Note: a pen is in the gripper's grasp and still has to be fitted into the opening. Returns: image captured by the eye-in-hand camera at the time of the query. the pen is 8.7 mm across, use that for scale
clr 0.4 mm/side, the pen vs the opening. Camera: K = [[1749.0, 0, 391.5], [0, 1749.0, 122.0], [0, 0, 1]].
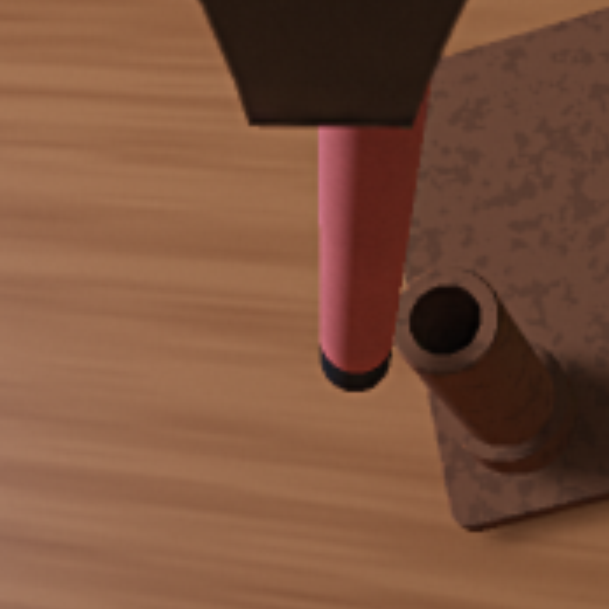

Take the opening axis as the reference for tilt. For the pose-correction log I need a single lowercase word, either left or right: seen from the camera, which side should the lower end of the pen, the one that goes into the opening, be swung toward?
right

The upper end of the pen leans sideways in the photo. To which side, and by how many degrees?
Right, 18°

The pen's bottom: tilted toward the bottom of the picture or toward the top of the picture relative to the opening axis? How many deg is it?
Up, 4°

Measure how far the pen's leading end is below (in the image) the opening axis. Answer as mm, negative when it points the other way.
5.9

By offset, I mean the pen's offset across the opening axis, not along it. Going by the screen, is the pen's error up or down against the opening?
The error is down on the screen.
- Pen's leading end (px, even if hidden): (355, 359)
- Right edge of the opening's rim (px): (481, 316)
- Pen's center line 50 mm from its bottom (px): (364, 232)
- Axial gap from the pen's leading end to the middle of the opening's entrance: 5.0 mm
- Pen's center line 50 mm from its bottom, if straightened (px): (207, 206)
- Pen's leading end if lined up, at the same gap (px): (435, 306)
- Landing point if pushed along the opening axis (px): (366, 371)
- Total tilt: 18°
